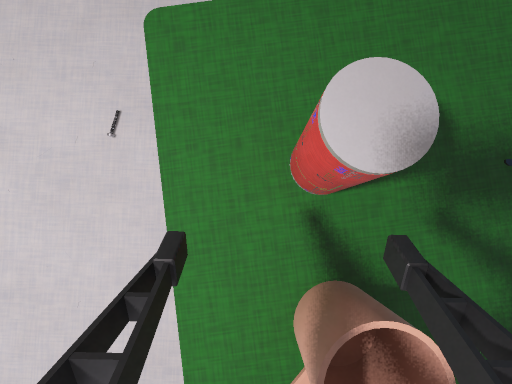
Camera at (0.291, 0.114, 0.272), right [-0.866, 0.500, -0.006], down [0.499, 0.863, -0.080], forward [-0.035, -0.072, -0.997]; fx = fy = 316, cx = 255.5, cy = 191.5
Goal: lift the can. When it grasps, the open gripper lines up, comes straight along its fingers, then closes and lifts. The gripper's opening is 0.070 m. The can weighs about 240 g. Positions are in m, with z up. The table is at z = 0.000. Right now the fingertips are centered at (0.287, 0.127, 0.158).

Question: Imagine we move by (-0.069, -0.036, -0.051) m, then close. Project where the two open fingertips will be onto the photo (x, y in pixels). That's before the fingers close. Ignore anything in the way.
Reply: (288, 111) and (420, 113)

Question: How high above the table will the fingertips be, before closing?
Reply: 0.107 m

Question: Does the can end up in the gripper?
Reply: Yes.
